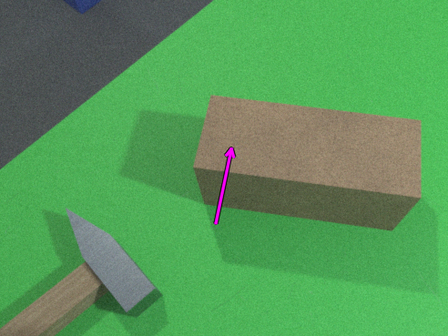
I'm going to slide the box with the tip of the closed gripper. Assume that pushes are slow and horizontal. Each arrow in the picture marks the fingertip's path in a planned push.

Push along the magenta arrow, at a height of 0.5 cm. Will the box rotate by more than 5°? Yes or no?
Yes
